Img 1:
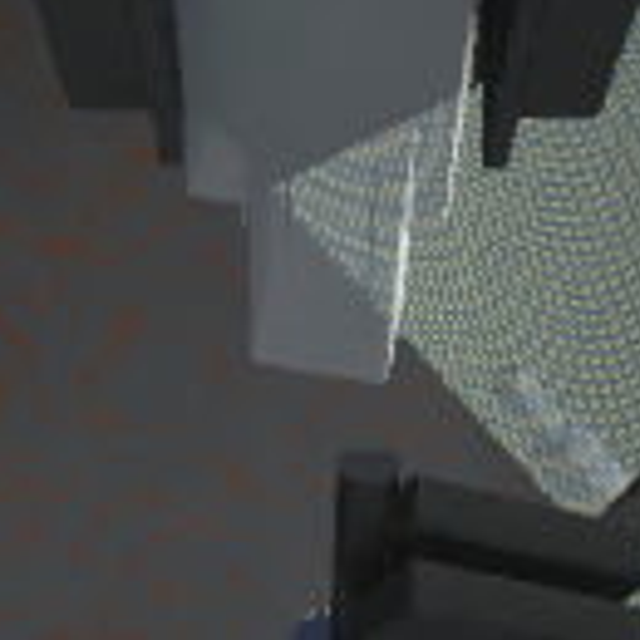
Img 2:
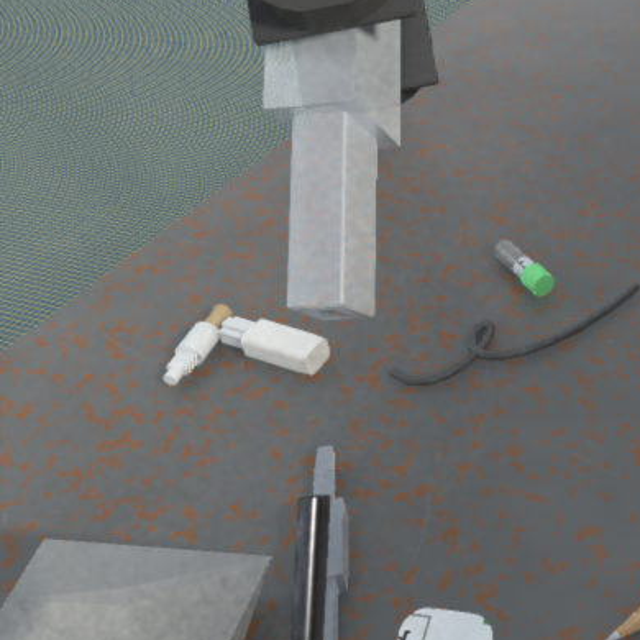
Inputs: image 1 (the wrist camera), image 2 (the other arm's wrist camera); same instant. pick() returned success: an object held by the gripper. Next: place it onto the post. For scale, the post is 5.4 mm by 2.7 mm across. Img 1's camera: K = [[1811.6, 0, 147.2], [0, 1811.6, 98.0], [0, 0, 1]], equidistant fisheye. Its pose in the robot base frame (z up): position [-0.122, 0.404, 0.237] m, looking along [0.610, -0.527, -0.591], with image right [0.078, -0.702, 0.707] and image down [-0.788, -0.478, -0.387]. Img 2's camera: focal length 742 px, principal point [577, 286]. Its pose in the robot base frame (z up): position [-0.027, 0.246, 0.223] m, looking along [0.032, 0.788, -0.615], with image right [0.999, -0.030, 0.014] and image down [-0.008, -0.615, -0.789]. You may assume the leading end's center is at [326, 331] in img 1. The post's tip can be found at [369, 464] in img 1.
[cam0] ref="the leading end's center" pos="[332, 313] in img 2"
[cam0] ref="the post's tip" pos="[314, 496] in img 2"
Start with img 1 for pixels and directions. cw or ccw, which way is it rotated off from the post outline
cw
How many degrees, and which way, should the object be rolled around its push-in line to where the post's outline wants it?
9.3° counterclockwise.
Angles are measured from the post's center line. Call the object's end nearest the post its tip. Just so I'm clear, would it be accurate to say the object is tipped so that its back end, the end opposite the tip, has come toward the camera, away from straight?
Yes
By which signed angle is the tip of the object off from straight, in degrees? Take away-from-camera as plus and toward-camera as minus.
+1.7°
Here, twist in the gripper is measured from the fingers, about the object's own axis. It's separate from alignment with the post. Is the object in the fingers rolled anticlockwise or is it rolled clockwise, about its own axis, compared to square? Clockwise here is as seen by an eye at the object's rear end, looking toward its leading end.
Clockwise
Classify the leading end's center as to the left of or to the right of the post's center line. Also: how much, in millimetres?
3.8 mm left
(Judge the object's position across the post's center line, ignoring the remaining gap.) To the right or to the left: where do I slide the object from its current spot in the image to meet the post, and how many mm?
To the right, 3.8 mm
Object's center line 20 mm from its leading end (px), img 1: [331, 178]
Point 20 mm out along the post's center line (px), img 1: [378, 343]
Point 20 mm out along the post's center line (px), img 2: [324, 323]
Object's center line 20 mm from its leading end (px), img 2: [335, 162]
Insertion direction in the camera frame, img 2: [0.01, 0.98, -0.20]
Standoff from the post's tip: 21.8 mm
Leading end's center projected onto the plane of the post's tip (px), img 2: [323, 494]
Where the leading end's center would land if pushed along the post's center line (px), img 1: [323, 465]
